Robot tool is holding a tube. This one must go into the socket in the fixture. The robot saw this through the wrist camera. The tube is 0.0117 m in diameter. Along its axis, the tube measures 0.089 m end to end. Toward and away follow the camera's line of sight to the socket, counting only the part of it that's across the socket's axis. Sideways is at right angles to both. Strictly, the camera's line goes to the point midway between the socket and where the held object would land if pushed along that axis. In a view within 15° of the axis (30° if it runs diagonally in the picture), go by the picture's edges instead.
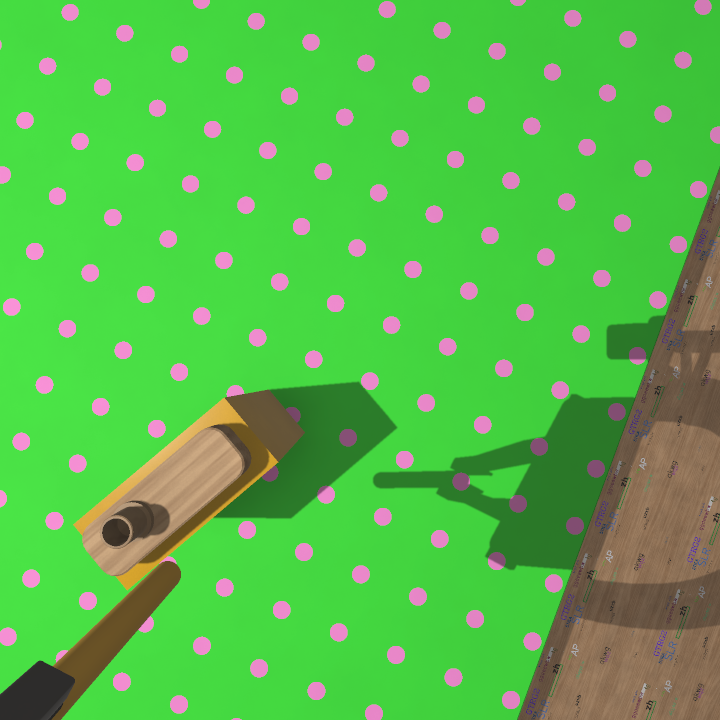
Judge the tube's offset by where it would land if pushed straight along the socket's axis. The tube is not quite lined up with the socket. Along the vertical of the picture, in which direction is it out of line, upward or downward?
Downward
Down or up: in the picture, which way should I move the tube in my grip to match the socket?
up
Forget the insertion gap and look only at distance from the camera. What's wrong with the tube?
Too close to the camera.
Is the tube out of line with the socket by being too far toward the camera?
Yes
